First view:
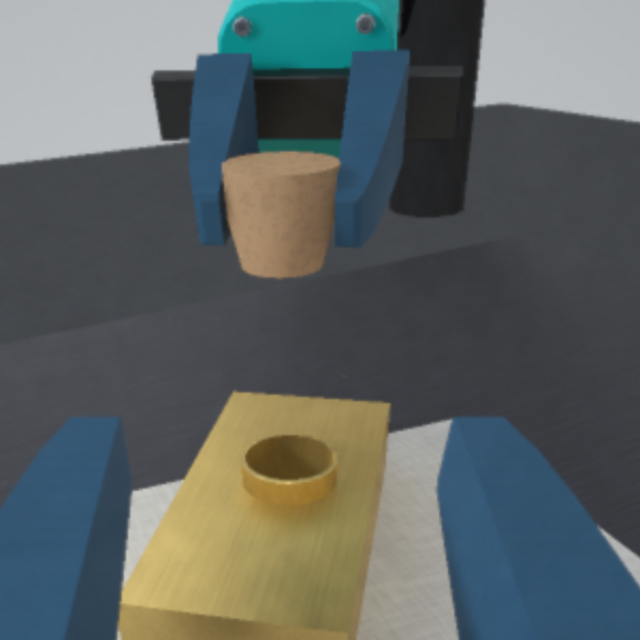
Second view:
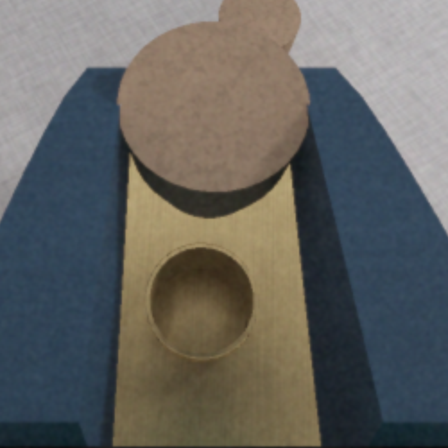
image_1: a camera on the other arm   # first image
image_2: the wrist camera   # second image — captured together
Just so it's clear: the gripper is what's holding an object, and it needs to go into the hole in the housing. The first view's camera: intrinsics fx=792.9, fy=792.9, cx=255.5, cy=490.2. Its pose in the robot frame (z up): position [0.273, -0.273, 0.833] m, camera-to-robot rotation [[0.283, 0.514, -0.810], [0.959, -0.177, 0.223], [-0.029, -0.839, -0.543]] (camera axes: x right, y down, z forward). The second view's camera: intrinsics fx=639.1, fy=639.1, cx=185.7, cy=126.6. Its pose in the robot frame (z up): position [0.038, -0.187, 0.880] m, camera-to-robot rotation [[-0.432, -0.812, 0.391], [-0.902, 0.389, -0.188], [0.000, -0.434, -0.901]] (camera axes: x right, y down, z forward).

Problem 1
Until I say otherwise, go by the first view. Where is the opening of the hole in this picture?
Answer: (289, 456)

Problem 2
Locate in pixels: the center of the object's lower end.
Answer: (282, 265)

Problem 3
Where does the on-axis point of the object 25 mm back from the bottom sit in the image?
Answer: (281, 163)

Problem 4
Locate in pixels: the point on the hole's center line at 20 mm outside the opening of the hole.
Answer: (288, 400)

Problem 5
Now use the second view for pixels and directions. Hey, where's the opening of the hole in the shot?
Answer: (201, 298)

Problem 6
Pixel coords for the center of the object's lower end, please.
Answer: (208, 164)

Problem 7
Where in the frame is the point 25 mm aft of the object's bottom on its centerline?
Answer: (213, 101)

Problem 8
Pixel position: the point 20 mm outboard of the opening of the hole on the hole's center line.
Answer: (203, 282)

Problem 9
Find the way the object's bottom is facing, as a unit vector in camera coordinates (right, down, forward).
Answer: [0.00, 0.43, 0.90]

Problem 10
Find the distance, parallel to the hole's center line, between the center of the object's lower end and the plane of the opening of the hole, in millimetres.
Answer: 65.1 mm

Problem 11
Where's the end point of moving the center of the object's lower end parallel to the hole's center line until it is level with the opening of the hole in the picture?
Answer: (201, 253)

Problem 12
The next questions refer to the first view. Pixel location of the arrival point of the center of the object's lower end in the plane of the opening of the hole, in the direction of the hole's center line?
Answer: (284, 476)

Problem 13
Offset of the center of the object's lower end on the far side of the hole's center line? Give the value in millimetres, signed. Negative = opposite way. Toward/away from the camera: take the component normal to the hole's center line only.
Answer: -12.1

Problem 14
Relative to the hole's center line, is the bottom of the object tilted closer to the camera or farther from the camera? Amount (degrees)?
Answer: 0°

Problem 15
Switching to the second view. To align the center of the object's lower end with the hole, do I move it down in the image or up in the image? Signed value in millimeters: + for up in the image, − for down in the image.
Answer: -12.2

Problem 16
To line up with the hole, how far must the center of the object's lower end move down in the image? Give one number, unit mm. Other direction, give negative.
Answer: +12.2
